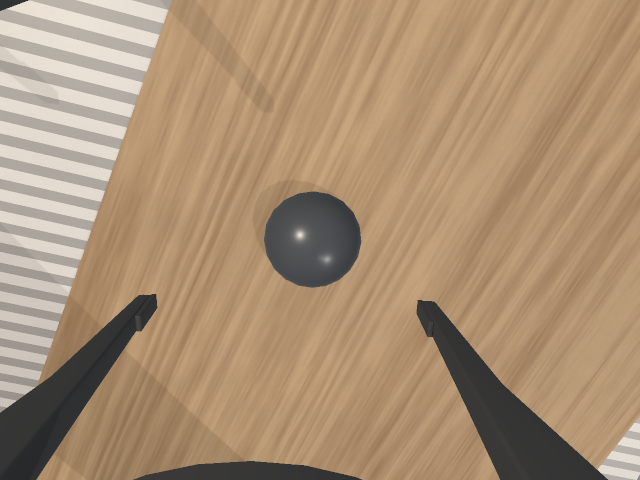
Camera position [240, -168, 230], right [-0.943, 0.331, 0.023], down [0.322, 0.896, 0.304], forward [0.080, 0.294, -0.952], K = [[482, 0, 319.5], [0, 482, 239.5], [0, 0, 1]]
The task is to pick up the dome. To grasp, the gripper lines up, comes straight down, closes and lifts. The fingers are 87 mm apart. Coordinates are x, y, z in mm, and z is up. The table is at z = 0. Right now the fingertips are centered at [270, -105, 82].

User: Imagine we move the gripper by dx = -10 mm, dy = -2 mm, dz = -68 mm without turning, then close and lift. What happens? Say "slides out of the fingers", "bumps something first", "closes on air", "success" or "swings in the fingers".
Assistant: slides out of the fingers

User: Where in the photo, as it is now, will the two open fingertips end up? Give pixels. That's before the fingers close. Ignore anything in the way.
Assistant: [218, 227] and [404, 232]

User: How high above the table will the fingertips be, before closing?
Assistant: 14 mm
